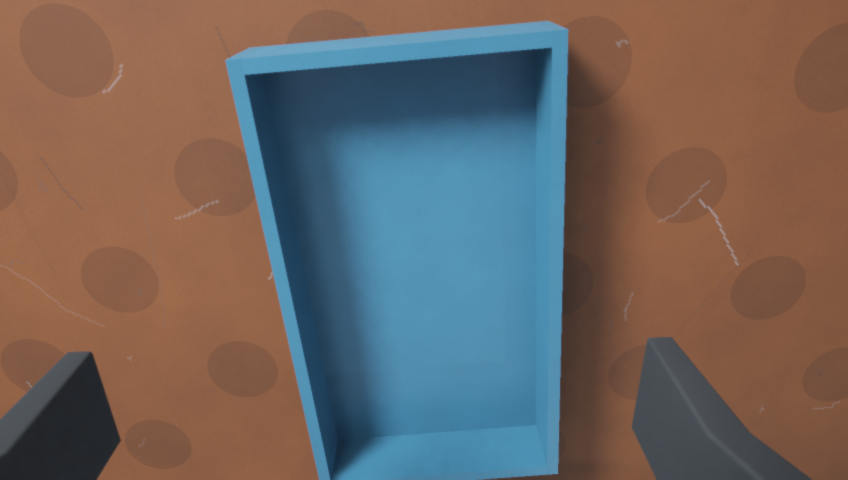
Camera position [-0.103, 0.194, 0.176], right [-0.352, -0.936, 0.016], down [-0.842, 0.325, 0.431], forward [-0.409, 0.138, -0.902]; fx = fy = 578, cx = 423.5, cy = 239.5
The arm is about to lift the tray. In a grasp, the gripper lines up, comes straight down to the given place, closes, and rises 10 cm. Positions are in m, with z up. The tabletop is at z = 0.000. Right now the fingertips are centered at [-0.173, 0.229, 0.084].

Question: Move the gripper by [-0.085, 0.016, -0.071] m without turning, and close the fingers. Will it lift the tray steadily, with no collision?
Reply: Yes
